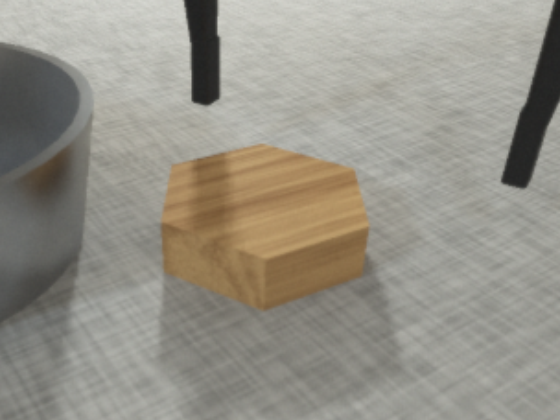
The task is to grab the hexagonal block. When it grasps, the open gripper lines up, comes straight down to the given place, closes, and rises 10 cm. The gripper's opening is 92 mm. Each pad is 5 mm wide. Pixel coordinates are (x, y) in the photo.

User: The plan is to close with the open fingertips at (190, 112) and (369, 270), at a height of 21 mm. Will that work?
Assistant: No.
